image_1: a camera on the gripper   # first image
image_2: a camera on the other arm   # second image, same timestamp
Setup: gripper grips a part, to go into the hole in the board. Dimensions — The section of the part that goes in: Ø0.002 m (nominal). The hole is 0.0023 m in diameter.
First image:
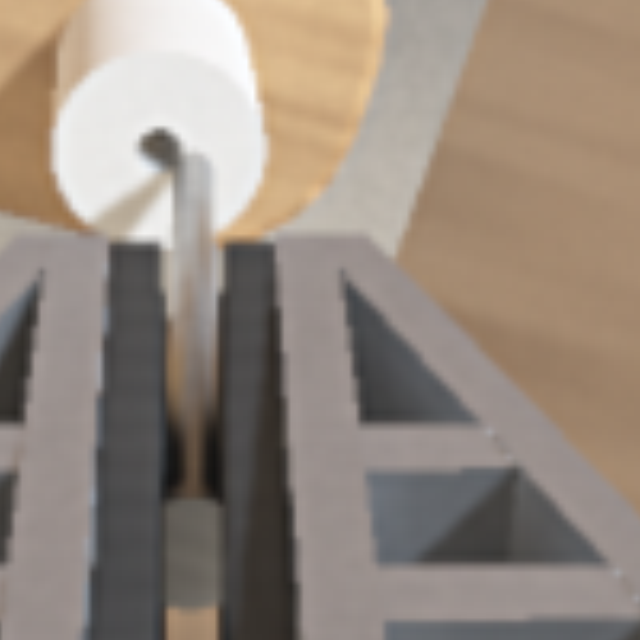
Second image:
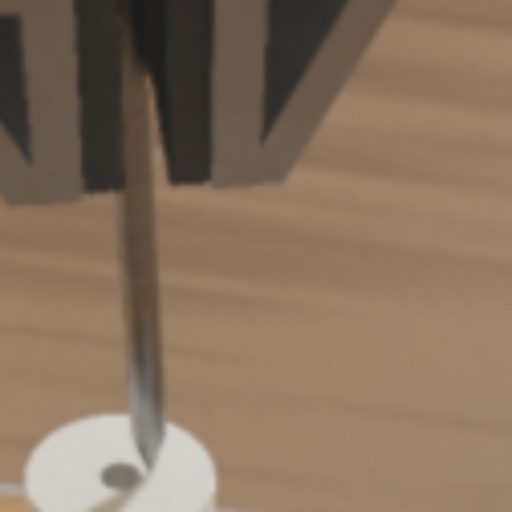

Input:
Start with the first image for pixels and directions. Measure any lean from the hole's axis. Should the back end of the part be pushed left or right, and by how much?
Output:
Right, 3°

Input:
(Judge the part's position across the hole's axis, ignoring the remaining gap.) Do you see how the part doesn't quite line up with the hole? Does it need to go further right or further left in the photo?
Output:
It needs to go further left.

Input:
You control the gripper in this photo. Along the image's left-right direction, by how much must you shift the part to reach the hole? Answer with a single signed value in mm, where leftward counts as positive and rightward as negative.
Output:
+1.7 mm

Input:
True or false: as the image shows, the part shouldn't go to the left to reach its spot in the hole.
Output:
False
